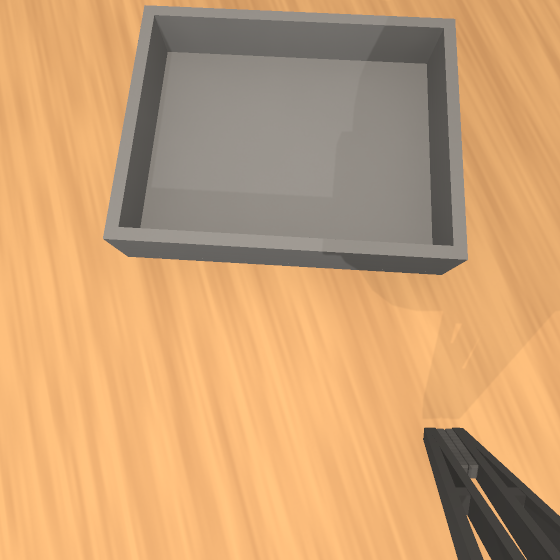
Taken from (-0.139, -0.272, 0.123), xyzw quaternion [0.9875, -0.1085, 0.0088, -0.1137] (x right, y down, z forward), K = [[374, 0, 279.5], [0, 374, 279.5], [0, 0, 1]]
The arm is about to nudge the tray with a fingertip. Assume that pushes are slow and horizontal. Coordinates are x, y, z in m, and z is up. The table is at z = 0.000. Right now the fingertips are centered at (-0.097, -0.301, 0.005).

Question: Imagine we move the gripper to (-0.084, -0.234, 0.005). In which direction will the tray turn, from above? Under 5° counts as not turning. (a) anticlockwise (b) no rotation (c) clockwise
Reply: a
